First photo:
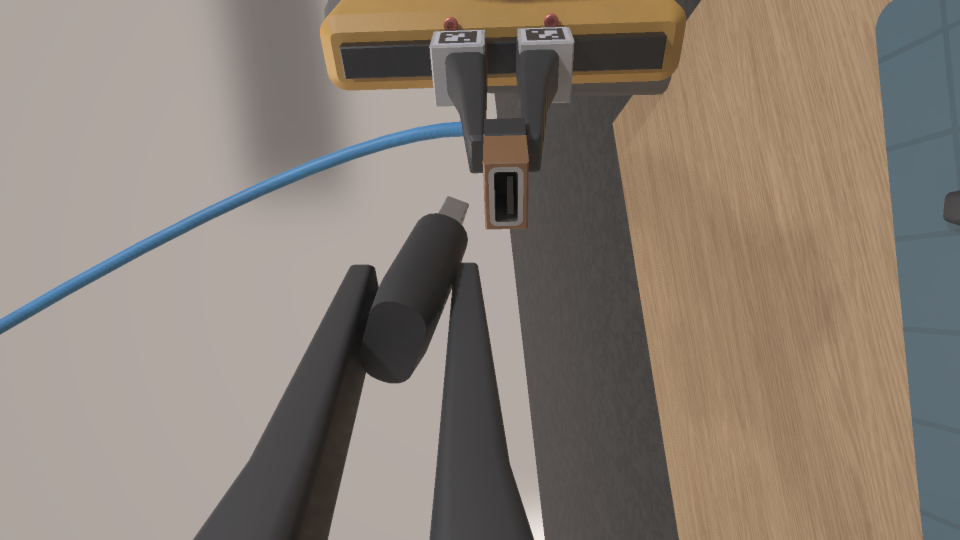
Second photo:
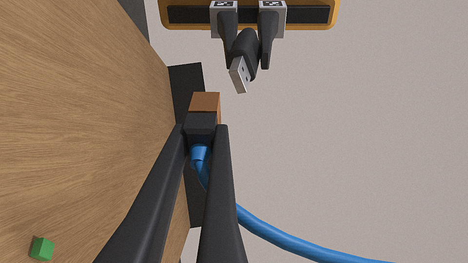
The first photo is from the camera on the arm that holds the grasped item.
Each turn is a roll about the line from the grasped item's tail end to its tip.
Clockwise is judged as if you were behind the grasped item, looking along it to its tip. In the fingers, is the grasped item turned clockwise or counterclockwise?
Clockwise

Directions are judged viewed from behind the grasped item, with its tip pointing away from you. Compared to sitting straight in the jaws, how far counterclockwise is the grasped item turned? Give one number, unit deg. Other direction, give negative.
-20

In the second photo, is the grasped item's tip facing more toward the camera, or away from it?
Toward
